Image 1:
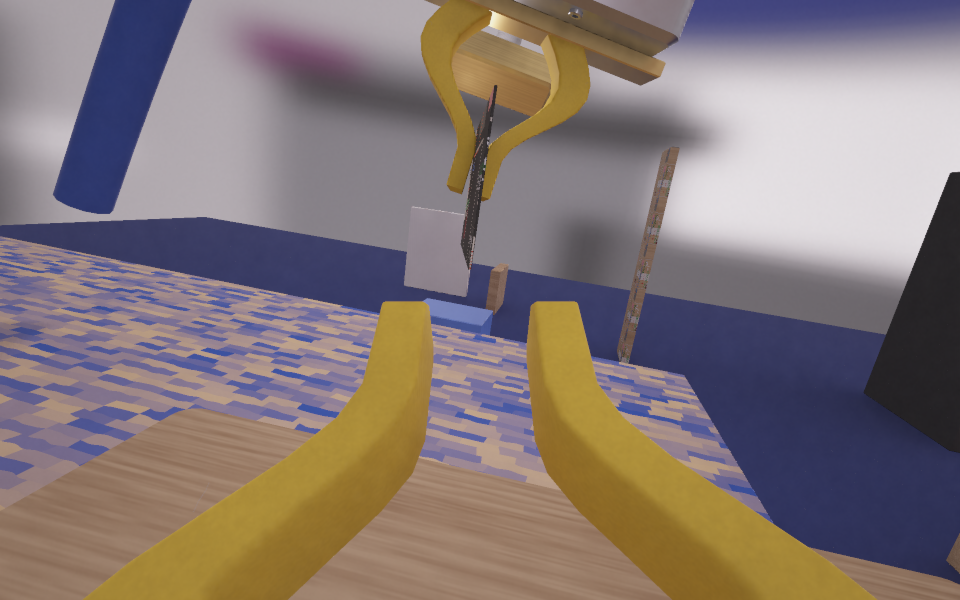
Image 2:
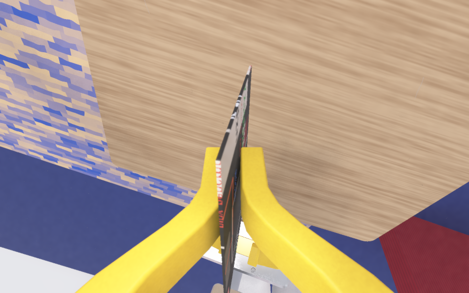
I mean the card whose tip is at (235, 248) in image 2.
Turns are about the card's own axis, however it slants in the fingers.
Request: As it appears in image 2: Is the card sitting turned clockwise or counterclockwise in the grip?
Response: clockwise
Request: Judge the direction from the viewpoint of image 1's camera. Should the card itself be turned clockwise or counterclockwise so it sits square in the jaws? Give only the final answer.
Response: clockwise
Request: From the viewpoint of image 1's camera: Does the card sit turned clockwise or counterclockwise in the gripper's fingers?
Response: counterclockwise
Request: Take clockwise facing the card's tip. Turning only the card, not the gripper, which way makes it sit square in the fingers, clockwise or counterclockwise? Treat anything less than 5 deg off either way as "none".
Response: clockwise
